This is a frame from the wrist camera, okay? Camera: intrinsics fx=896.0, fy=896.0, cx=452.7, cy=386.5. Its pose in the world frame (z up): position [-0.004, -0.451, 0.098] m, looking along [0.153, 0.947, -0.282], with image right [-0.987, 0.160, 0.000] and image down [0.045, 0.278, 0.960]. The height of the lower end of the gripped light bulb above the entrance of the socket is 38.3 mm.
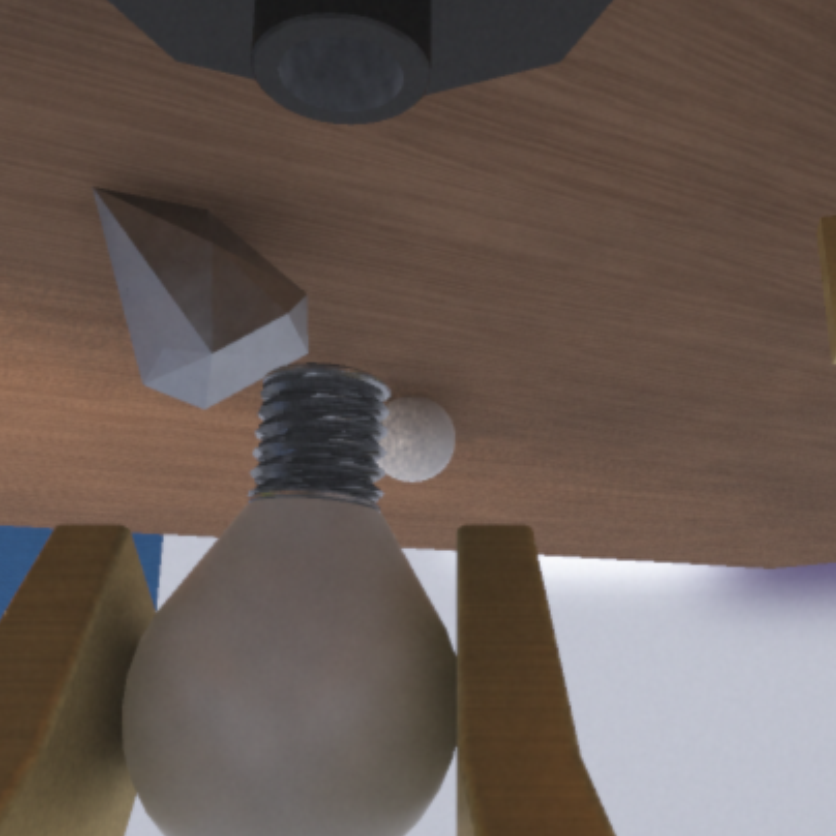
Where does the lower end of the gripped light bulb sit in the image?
[327, 383]

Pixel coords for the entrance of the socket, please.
[341, 76]

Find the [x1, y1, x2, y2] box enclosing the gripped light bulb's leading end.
[263, 361, 389, 403]

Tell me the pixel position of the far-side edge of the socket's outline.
[339, 111]

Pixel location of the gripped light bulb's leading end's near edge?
[327, 362]

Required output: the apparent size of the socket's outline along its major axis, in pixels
125

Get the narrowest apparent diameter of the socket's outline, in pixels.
75

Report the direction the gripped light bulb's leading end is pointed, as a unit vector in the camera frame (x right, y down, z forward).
[0.04, -0.94, 0.33]

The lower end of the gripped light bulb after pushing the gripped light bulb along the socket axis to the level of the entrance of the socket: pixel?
[339, 76]

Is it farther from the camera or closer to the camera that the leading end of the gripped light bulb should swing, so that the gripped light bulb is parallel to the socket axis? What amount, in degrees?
2.4° closer

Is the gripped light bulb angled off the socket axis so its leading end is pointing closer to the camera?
no

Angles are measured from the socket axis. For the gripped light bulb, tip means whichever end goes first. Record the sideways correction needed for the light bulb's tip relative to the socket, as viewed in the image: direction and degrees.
Left, 2.8°

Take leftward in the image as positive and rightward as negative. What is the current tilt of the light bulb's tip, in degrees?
-2.8°

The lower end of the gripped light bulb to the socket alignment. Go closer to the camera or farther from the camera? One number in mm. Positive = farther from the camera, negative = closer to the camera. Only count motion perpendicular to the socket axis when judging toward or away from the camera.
-0.1

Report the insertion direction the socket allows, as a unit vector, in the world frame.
[0.00, 0.00, -1.00]

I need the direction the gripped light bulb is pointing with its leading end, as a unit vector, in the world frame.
[-0.03, 0.05, -1.00]

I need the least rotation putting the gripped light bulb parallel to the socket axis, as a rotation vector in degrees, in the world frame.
[-3, -2, 0]
